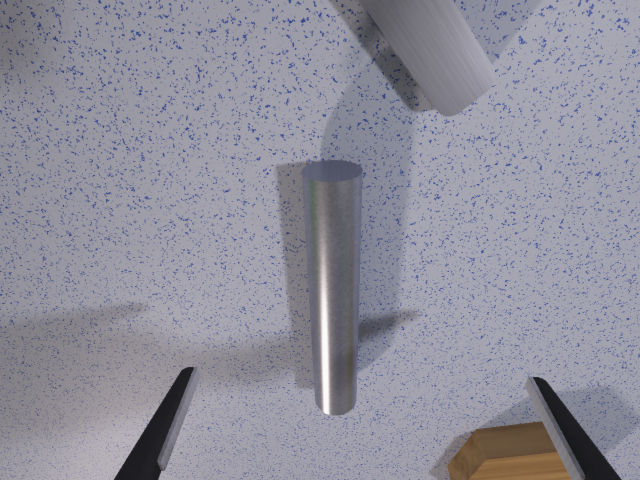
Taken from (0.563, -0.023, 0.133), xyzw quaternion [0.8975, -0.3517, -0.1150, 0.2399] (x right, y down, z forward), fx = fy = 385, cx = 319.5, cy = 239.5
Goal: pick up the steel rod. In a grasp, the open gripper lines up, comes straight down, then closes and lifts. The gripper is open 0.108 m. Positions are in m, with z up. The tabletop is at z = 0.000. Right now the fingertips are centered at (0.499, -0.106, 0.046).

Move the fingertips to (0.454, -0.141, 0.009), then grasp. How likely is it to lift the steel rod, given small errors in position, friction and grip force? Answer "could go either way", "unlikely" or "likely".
could go either way

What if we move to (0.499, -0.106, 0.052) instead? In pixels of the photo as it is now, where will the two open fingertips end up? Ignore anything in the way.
(193, 386) and (534, 397)

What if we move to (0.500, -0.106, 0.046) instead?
(201, 369) and (529, 379)

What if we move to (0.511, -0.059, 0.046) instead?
(92, 266) and (479, 274)
